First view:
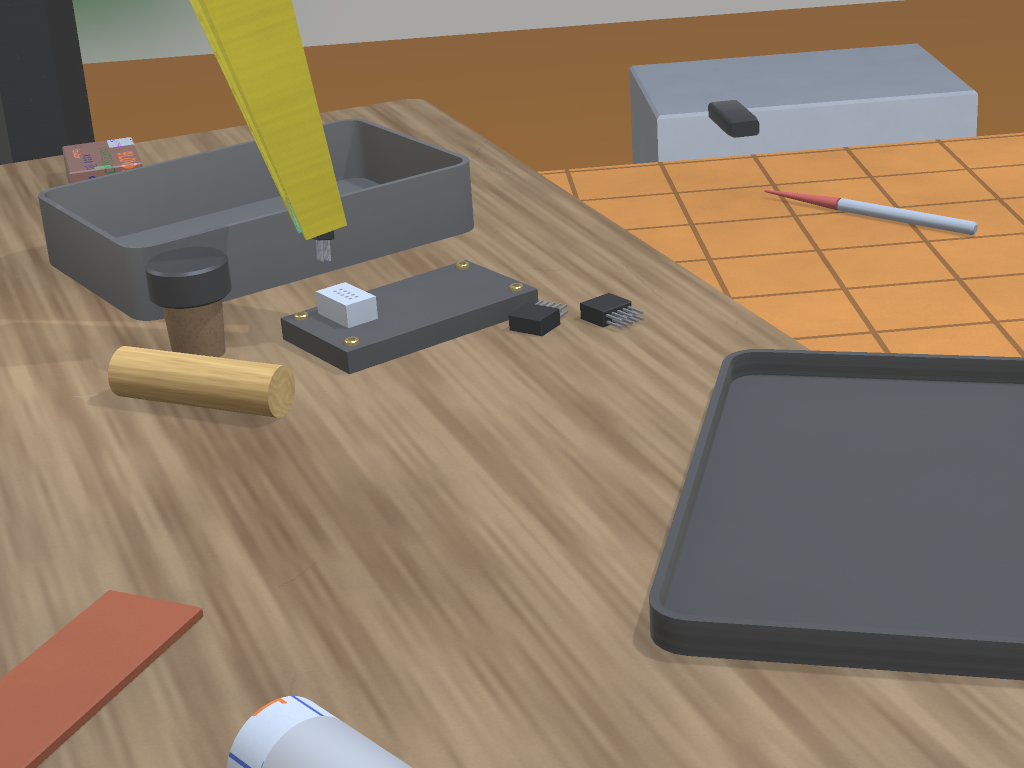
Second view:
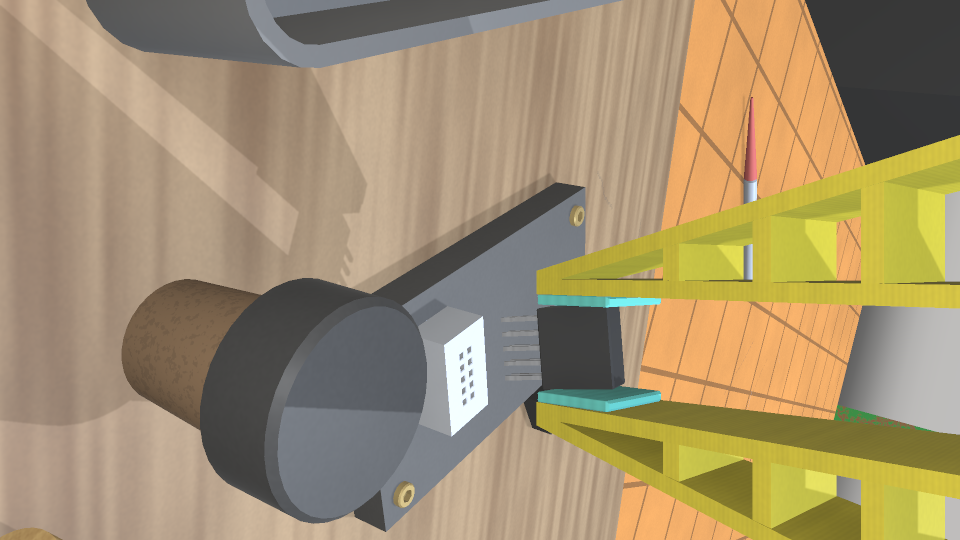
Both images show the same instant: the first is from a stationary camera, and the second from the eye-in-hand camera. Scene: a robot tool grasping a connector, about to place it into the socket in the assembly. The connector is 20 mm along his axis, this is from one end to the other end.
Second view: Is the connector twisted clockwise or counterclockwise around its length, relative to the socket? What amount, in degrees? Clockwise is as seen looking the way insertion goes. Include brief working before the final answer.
Across its tip, its midline runs from (504, 317) to (509, 378)
Matched to the socket, that would run from (499, 320) to (513, 375)
So it's rolled about 21° clockwise
So: Clockwise, 21°
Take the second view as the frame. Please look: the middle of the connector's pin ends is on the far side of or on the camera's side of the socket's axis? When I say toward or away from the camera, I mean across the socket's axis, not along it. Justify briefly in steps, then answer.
The second view: tip at (507, 348), socket at (467, 376)
The first view: tip at (323, 260), socket at (345, 293)
Let g be the gap along the axis, d the offset away from the second view's camera, and s the offset downward in the second view
s ≈ -7.1 mm
In the second view it looks 5.1 mm out along the axis: 0.86 g + 0.51 d + 0.01 s = 5.1
In the first view it looks -6.3 mm across the axis (right is positive): 0.99 d - 0.12 s = -6.3
Solving: g = 10.3 mm, d = -7.2 mm
So: Camera's side
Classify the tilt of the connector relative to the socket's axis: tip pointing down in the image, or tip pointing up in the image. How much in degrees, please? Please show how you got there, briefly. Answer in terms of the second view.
Tip at (507, 348)
20 mm back along its center line: (615, 345)
If it were straight, that would be at (609, 378)
The difference has a component of 34.2 px up in the image
At about 6.09 px/mm, that's 34.2 / 6.09 = 5.6 mm
Its rear end leans asin(5.6 / 20) = 16° that way, so its tip points down in the image
So: Down, 16°
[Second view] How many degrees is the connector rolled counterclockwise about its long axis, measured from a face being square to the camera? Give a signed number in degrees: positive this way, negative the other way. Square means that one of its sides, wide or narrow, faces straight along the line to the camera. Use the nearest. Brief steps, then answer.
Across its tip, its midline runs from (504, 317) to (509, 378)
Square to the camera, that would run from (506, 317) to (507, 379)
So it's rolled about 6° counterclockwise
So: 6
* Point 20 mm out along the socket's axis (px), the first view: (339, 240)
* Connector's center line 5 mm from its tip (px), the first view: (323, 246)
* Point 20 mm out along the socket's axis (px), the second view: (559, 406)
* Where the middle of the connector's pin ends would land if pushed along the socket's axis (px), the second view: (459, 333)
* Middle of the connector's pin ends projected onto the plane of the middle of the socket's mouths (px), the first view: (326, 287)
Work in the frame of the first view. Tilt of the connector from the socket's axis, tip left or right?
Left
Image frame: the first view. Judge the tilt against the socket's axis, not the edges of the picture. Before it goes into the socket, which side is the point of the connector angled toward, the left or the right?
It's angled toward the left.
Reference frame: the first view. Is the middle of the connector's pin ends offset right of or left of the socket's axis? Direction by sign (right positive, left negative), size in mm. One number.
-6.3
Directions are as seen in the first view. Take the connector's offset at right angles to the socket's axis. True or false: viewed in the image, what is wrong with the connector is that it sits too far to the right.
False
